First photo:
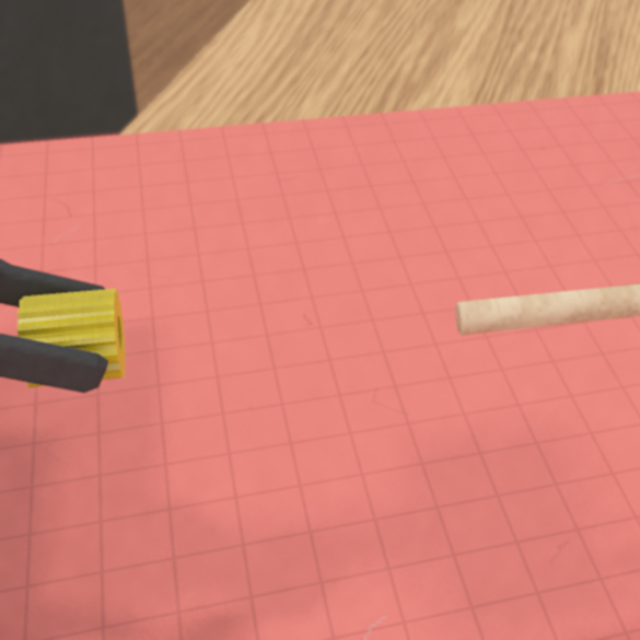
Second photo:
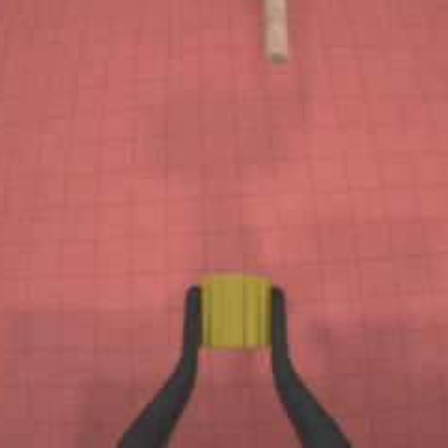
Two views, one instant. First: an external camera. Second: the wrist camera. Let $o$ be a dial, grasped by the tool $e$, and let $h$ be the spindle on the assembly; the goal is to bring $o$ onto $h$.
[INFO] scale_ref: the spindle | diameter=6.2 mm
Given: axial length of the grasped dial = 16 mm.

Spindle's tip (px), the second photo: x=277, y=59
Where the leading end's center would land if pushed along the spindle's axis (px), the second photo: x=237, y=67
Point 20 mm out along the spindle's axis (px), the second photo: x=279, y=121
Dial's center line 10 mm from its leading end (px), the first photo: x=60, y=339
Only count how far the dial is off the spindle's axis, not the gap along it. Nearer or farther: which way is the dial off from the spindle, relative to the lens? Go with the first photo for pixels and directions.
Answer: Farther
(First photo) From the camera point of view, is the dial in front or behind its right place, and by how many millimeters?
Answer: Behind, 11.3 mm
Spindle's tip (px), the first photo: x=458, y=318
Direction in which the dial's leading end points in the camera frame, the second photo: [0.00, -0.96, 0.29]
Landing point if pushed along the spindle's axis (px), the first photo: x=445, y=301
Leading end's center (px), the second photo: x=235, y=280
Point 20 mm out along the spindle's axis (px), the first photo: x=349, y=330
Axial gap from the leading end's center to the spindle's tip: 0.0600 m
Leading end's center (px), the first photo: x=119, y=333
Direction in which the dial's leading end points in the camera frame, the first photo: [0.96, -0.08, 0.25]
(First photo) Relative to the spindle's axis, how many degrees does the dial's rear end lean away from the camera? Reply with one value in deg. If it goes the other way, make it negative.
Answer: 0.0
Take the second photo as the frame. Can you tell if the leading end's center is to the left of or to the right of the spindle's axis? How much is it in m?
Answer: Left, 0.0112 m
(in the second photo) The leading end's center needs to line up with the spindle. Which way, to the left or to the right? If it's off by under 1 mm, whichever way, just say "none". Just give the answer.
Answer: Right
